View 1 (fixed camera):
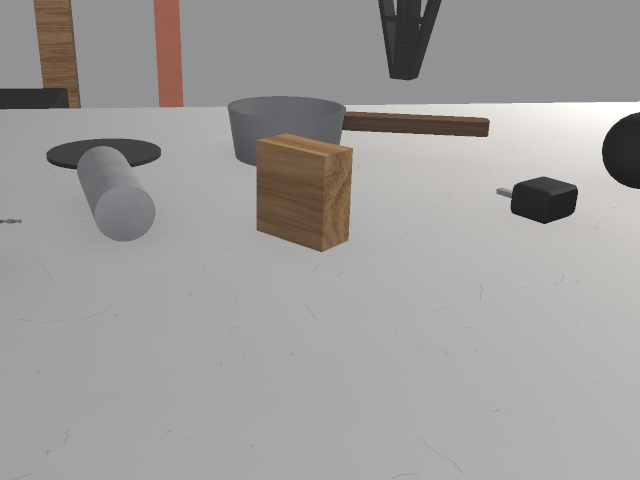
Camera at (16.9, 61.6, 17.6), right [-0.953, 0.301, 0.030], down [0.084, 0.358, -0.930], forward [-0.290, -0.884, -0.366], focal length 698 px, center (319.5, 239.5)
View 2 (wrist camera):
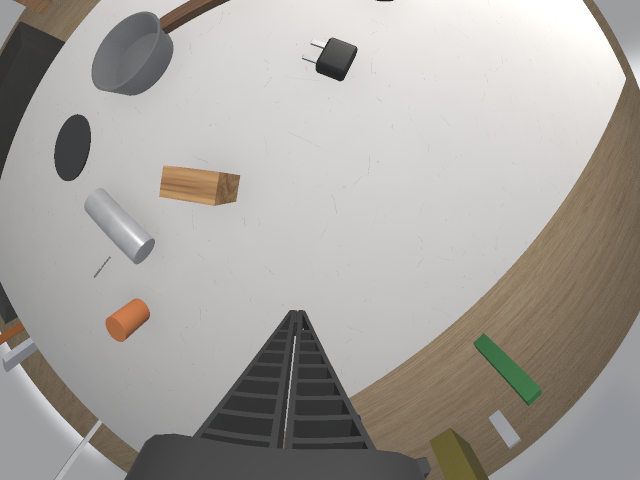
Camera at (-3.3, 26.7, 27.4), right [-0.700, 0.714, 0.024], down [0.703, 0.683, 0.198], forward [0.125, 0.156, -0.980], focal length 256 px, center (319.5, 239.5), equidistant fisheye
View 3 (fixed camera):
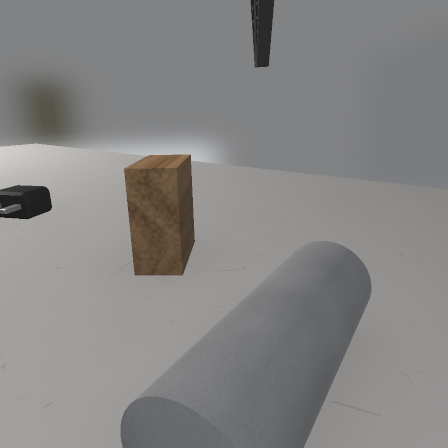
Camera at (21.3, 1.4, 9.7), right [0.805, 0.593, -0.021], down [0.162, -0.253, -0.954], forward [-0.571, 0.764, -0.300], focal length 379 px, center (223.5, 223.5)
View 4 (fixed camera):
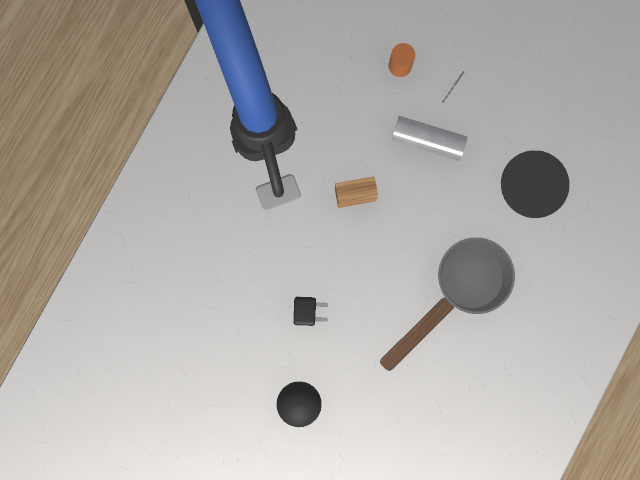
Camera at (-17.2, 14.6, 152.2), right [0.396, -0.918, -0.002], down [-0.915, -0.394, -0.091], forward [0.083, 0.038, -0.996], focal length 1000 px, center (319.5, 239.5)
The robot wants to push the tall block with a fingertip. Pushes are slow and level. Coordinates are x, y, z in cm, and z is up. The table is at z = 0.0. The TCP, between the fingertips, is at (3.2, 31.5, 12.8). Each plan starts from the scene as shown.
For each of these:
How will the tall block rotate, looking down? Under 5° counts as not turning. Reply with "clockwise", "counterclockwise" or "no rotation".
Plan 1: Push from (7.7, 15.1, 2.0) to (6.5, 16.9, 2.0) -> counterclockwise
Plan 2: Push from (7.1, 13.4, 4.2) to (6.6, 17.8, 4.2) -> counterclockwise
